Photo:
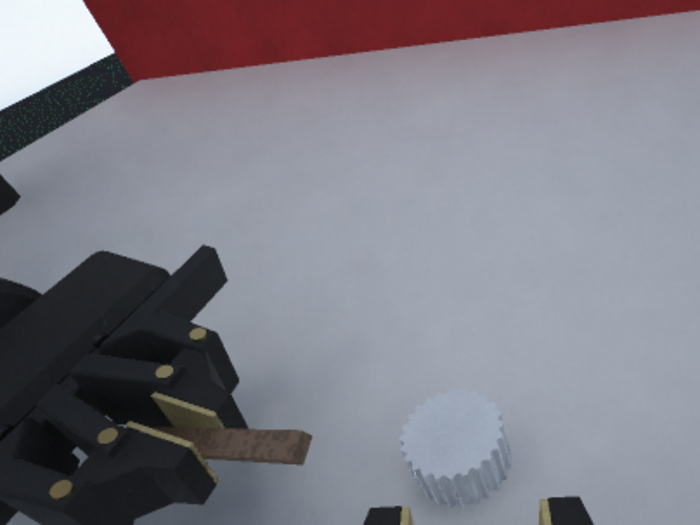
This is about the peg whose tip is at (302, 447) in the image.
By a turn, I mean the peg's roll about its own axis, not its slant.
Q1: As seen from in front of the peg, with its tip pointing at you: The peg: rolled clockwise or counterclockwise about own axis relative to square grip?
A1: Counterclockwise
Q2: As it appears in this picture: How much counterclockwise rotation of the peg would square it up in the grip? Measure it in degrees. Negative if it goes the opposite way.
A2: -15
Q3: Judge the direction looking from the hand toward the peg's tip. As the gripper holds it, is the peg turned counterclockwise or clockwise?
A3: Clockwise
